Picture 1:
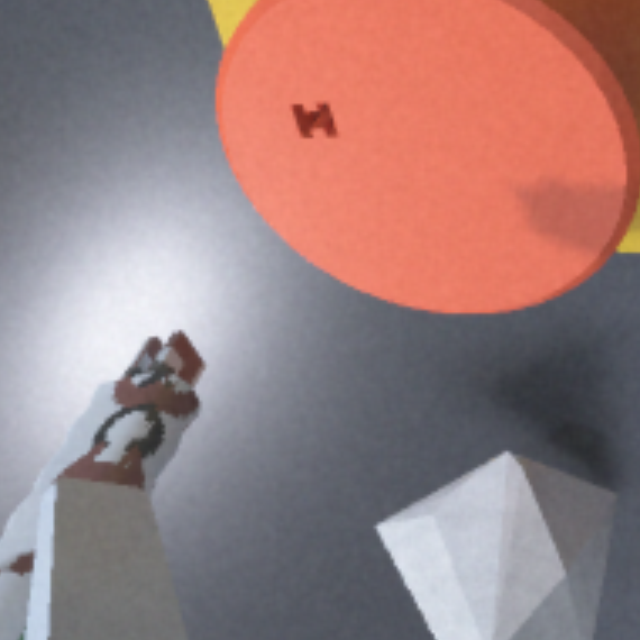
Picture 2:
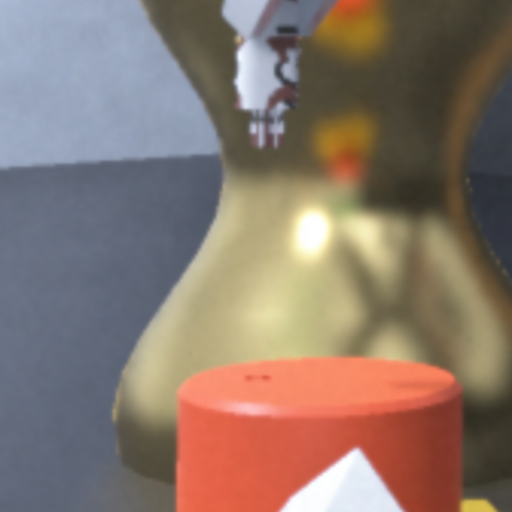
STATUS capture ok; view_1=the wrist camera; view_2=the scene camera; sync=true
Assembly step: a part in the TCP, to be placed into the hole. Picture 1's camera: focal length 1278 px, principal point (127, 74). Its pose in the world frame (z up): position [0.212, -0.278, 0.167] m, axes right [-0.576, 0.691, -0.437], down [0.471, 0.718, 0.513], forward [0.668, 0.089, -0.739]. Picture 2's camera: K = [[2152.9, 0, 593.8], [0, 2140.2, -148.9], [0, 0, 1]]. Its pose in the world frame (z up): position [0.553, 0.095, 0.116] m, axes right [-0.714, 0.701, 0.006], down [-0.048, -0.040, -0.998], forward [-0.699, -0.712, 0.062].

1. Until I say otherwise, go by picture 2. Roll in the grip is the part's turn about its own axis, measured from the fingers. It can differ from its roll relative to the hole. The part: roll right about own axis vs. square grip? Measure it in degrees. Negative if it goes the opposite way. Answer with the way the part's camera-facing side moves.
-24.1
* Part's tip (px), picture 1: (177, 350)
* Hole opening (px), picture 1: (314, 120)
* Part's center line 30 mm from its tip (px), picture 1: (27, 592)
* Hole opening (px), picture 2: (258, 377)
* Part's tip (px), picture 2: (266, 146)
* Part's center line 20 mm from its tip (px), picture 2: (268, 41)
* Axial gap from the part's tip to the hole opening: 0.0438 m
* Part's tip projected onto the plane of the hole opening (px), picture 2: (263, 376)
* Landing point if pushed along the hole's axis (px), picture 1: (320, 115)
